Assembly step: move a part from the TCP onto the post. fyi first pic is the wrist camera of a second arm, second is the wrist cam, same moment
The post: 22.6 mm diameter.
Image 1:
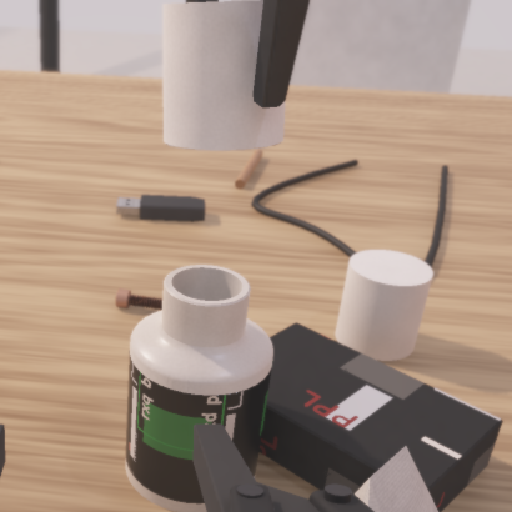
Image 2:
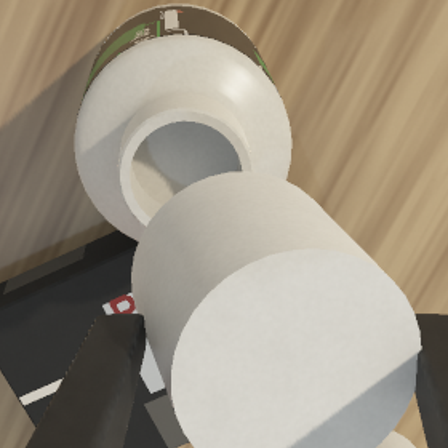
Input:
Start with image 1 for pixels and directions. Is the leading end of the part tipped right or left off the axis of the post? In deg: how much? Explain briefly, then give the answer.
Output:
Leading end at (222,140)
30 mm back along its center line: (225,9)
If it were straight, that would be at (235,11)
The difference has a component of 9.5 px left
At about 4.4 px/mm, that's 9.5 / 4.4 = 2.2 mm
Its back end leans asin(2.2 / 30) = 4° that way, so its leading end points right
So: 4 deg right
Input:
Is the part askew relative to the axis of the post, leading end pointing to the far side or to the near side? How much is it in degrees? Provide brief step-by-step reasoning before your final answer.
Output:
If it were straight, the part would be seen about 73° from end-on
It's seen about 81° from end-on
Its back end leans 81 - 73 = 8° to the far side, so its leading end points to the near side
So: 8 deg to the near side
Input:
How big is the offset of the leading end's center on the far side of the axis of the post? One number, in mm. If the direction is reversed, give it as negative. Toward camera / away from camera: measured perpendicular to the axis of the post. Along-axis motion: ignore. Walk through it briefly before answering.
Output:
Image 1: leading end at (222,140), post at (207,283)
Image 2: leading end at (237,274), post at (186,177)
Let g be the gap along the axis, d the offset away from image 1's camera, and s the offset to the right in image 1
s ≈ 0.6 mm
In image 1 it looks 35.3 mm out along the axis: 0.88 g + 0.47 d = 35.3
In image 2 it looks 5.8 mm across the axis (right is positive): 0.86 d - 0.51 s = 5.8
Solving: g = 36.3 mm, d = 7.1 mm
So: 7.1
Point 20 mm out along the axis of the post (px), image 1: (213,212)
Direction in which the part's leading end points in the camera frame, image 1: [0.03, 0.93, 0.37]
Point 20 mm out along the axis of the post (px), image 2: (189,213)
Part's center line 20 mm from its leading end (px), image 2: (273,331)
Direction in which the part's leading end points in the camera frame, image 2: [-0.25, -0.41, 0.88]
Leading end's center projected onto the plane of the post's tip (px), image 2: (223,198)
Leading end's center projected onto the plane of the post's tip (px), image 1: (210,271)
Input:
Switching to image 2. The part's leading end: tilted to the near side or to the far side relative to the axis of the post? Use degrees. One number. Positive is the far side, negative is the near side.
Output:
-1
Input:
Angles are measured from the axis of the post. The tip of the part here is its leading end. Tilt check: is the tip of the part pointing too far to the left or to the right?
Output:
left
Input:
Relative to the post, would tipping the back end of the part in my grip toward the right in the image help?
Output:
No
